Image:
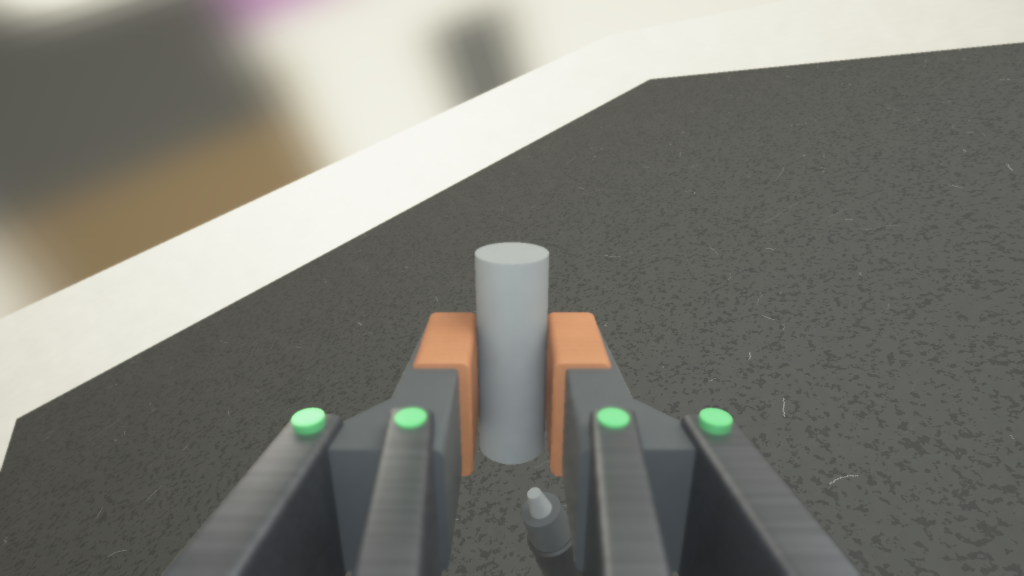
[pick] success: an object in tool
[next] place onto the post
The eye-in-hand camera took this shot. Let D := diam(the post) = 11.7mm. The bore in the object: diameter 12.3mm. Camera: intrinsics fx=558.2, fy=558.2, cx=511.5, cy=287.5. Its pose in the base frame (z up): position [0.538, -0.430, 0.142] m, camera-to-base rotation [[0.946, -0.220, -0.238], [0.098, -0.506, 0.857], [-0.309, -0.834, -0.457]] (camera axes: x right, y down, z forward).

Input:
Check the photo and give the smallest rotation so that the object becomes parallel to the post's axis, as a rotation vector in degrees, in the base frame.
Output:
[10, -17, 0]
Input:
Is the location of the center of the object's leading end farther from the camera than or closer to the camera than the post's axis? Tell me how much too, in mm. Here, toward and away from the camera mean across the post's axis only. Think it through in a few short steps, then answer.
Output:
Lower end at [512, 444], post at [533, 492]
Gap along the axis ≈ 17.6 mm
Pushed straight on, it lands at [533, 493]
Its miss has a component of 0.7 px closer to the camera
Scale that way ≈ 3.06 px/mm
Offset = 0.7 / 3.06 = 0.2 mm
=> 0.2 mm closer
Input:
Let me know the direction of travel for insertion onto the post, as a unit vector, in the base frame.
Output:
[0.00, 0.00, -1.00]
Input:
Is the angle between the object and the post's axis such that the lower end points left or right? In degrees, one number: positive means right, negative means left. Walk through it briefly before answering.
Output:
Lower end at [512, 444]
30 mm back along its center line: [512, 329]
If it were straight, that would be at [468, 345]
The difference has a component of 46.3 px right
At about 4.64 px/mm, that's 46.3 / 4.64 = 10.0 mm
Its top leans asin(10.0 / 30) = 19° that way, so its lower end points left
=> -19
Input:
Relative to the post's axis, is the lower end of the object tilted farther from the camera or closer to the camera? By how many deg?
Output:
3° closer
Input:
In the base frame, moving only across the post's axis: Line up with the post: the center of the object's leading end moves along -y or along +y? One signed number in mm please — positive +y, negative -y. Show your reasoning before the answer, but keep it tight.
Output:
Move right ≈ 0.2 mm, along [0.92, 0.39, 0.00]
Move farther from the camera ≈ 0.2 mm, along [-0.39, 0.92, 0.00]
y: 0.2 × 0.39 + 0.2 × 0.92 = 0.3 mm
=> 0.3
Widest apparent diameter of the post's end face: 14 px
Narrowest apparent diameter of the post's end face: 11 px
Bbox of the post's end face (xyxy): [527, 487, 540, 498]
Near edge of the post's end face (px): [536, 497]
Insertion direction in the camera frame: [0.31, 0.83, 0.46]
